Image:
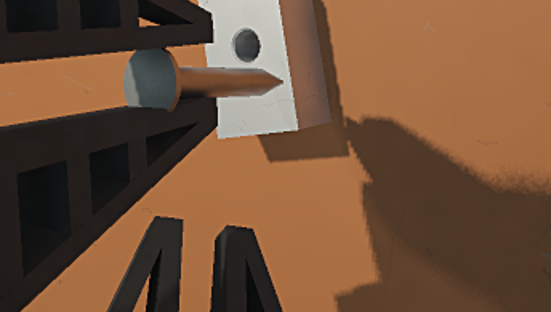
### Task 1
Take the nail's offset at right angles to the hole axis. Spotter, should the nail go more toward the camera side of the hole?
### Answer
No

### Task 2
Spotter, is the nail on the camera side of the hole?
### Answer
Yes

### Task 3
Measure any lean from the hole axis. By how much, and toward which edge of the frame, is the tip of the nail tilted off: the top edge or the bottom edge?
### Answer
4° toward the bottom edge

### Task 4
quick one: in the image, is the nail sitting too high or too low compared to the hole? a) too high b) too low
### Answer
b
